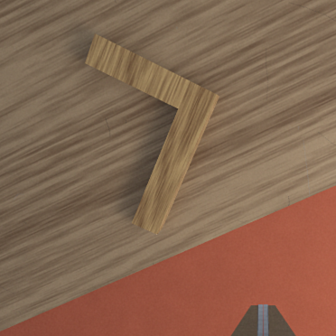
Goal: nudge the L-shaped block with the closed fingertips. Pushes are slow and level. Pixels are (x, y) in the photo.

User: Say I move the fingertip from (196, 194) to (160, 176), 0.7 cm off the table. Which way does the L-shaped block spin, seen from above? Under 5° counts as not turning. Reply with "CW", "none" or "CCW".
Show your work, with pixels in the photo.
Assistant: In the photo, it goes mostly left.
The center of mass is at (162, 128).
The push's line passes below the center of mass.
Pushing left, below the center of mass, turns it clockwise.
Answer: CW
